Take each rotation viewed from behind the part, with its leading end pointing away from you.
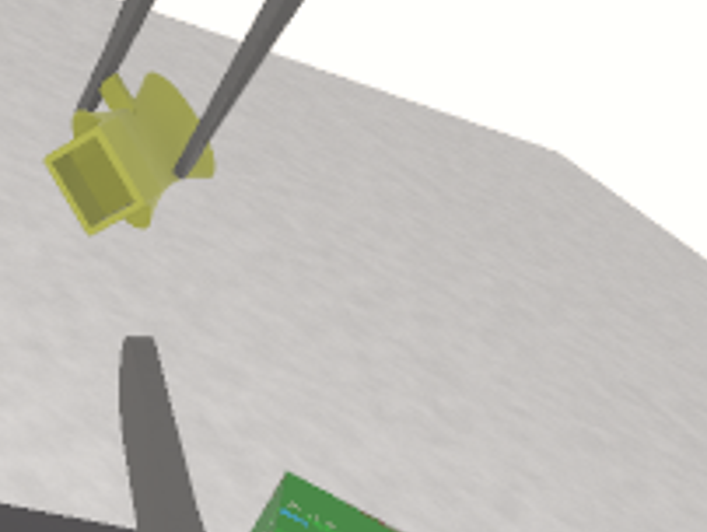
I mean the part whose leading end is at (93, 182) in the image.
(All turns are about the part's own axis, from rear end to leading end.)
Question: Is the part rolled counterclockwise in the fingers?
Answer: Yes
